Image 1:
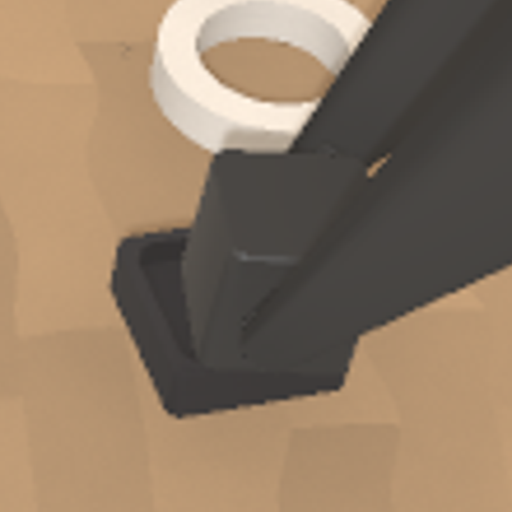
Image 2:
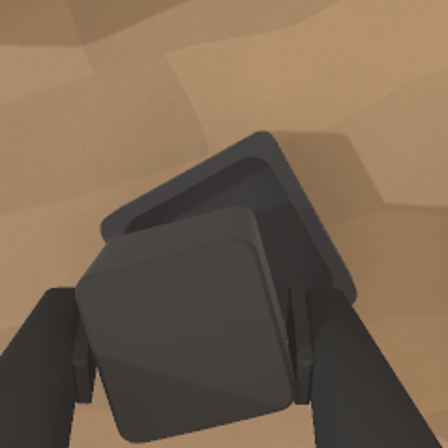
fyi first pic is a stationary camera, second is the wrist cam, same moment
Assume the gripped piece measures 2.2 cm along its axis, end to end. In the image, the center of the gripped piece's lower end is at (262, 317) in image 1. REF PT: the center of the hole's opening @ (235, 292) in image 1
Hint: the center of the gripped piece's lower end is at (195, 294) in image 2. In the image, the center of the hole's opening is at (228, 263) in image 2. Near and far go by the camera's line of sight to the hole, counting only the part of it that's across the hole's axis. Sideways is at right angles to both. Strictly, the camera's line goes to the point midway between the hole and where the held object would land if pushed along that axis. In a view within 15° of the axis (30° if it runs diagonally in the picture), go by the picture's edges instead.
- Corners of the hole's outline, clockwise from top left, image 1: (131, 246), (279, 222), (343, 340), (187, 367)
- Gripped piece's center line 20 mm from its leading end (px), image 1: (295, 217)
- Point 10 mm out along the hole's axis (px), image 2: (223, 278)
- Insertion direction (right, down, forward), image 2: [0.07, 0.04, 1.00]
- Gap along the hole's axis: 0.8 mm
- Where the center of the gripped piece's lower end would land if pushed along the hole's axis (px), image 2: (196, 292)
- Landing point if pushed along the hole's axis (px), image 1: (261, 321)
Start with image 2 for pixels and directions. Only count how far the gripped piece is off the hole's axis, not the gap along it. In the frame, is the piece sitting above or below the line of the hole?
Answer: Below
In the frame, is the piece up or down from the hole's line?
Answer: It's down from the line in the frame.
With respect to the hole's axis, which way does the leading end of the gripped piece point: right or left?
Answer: Left
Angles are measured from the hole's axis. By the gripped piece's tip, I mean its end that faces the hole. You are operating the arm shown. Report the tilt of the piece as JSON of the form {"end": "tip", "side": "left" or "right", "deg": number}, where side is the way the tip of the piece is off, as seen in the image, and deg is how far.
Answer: {"end": "tip", "side": "left", "deg": 2}
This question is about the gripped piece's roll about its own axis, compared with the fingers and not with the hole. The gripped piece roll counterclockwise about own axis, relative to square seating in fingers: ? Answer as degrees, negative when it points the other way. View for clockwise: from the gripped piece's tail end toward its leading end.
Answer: 15
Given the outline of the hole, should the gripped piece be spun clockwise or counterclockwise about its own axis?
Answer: Counterclockwise
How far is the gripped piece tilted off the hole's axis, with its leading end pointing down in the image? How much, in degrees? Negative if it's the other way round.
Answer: -2
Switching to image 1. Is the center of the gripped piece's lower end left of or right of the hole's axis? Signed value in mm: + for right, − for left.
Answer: 4.4
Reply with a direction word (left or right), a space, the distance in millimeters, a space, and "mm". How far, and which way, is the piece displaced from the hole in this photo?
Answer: right 4.4 mm
